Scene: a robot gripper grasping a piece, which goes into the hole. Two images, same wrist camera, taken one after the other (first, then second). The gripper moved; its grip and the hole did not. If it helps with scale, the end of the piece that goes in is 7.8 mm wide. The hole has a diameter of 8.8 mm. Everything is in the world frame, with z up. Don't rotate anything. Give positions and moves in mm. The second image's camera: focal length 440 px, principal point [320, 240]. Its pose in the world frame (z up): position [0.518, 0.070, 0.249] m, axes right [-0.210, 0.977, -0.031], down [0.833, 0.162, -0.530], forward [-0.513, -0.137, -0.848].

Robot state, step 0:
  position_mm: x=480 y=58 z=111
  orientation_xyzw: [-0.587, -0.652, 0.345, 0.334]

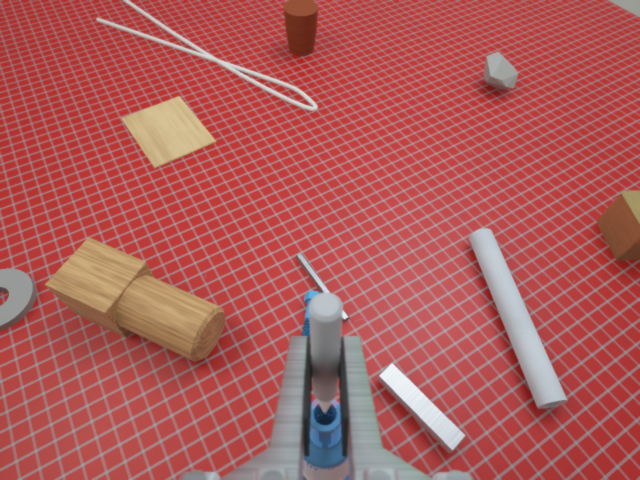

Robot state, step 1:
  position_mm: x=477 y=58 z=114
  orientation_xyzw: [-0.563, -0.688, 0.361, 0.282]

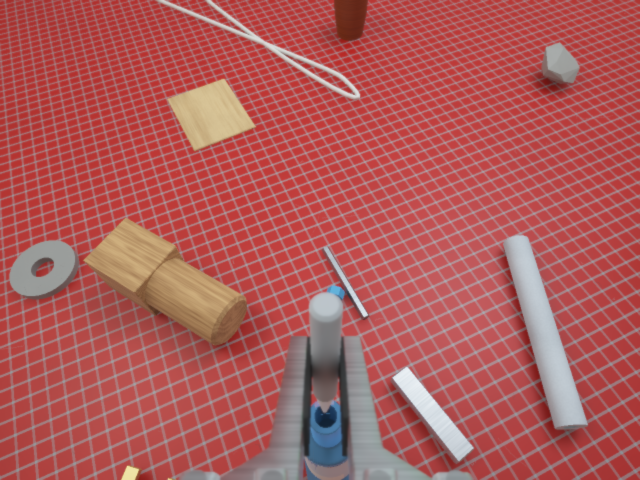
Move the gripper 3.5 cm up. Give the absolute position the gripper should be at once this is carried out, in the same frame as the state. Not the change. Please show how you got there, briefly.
Now at x=477 y=58 z=114
Move by x=0 y=0 z=35
x: 477 + 0 = 477
y: 58 + 0 = 58
z: 114 + 35 = 149
So: x=477 y=58 z=149

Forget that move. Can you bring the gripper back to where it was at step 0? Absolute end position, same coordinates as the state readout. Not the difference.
x=480 y=58 z=111
